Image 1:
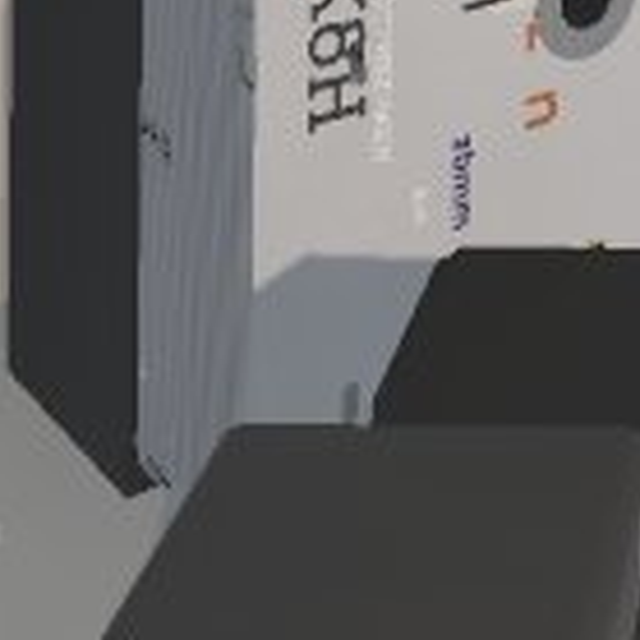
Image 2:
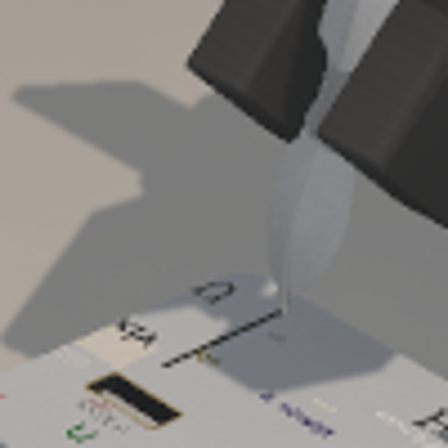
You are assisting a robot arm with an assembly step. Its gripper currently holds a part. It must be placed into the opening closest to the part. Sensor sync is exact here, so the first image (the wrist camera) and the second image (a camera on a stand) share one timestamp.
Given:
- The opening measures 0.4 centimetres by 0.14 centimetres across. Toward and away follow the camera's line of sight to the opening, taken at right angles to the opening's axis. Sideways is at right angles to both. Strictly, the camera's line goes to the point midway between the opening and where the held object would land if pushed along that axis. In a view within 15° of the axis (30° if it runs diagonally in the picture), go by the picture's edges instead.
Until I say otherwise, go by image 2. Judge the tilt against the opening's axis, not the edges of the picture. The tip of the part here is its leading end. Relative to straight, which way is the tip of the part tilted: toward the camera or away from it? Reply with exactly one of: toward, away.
away

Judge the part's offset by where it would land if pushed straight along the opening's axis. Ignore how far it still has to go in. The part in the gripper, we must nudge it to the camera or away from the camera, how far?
To the camera, 0.7 mm.

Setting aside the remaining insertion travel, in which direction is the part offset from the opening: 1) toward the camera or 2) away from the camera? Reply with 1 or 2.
2

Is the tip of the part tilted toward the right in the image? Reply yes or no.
no

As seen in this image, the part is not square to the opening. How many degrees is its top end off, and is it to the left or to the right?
9 degrees, to the right
